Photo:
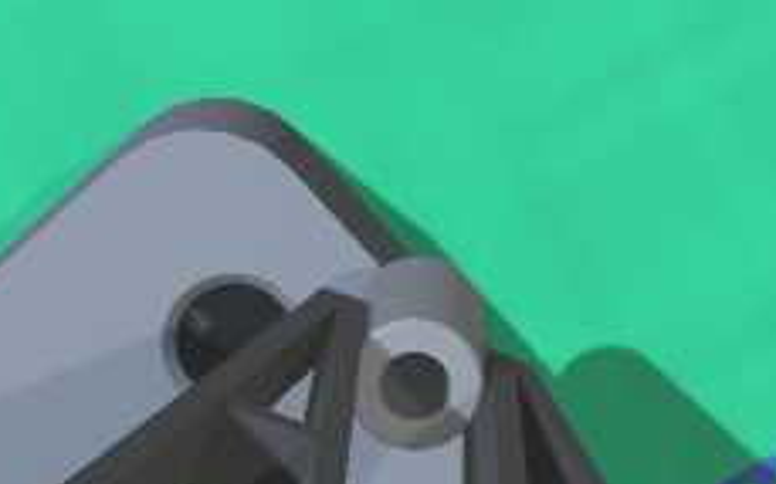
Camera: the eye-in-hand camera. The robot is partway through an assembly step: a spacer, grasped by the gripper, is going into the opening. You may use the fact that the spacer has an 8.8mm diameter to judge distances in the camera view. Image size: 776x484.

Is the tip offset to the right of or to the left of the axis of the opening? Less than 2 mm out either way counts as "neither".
right
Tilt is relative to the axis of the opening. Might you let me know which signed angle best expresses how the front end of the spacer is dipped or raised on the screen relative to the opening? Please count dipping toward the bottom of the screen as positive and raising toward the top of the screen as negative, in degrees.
-2.7°
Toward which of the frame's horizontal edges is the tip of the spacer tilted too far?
Toward the top edge
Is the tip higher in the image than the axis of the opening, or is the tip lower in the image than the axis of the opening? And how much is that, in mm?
4 mm higher
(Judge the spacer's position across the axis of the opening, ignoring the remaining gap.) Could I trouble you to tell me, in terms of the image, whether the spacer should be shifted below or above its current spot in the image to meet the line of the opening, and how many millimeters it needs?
Below, 4 mm
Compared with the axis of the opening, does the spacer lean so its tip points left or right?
right
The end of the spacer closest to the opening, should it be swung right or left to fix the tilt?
It should be swung left.
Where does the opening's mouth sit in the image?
[235, 345]
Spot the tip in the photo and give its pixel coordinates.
[420, 316]
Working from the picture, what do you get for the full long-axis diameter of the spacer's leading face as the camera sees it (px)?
125
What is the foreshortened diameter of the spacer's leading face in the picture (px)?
119
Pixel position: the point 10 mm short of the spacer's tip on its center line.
[416, 358]
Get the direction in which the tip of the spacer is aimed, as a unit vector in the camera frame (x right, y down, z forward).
[0.01, -0.26, 0.96]
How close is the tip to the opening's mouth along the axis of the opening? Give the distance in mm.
Hard to tell from nearly end-on: probably 0 to 13 mm. A look from the side would settle it.
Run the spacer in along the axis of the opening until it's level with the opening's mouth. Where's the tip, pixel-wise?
[419, 291]
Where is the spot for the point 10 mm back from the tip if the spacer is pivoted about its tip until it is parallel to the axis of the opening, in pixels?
[421, 352]
